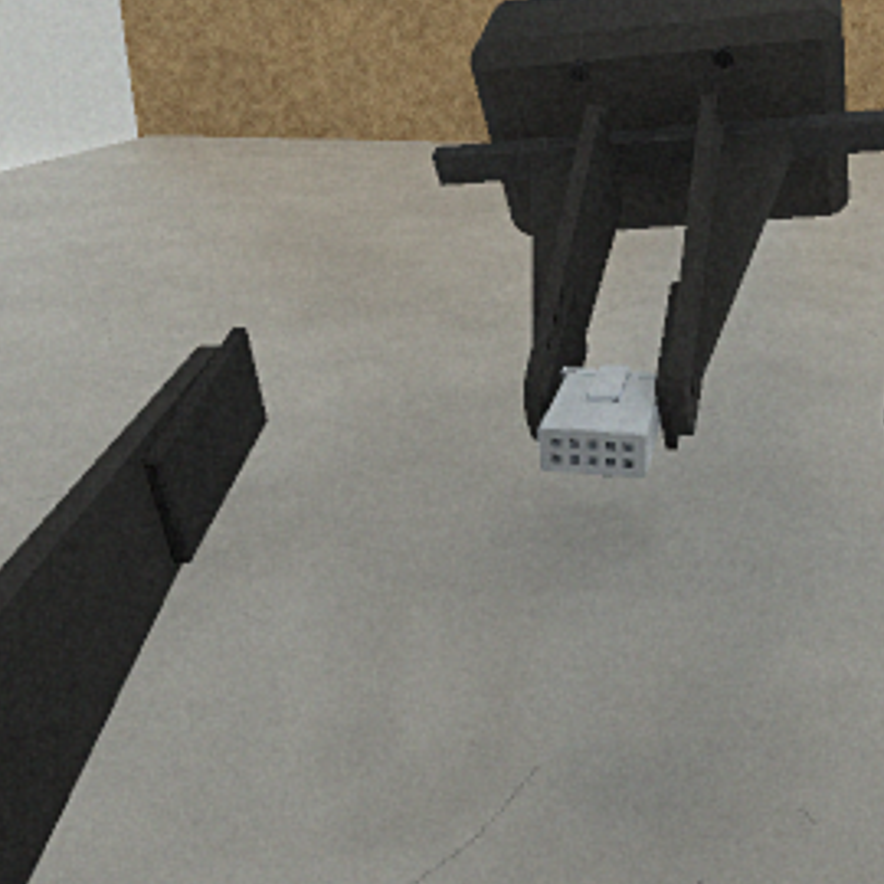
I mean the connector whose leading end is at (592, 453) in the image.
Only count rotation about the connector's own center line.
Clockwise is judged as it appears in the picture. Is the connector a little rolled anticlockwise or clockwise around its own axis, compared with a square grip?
Clockwise
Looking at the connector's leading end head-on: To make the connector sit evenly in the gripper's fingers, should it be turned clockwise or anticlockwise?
Anticlockwise
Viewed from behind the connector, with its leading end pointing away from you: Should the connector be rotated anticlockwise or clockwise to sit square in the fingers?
Clockwise
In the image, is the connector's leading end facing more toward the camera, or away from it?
Toward
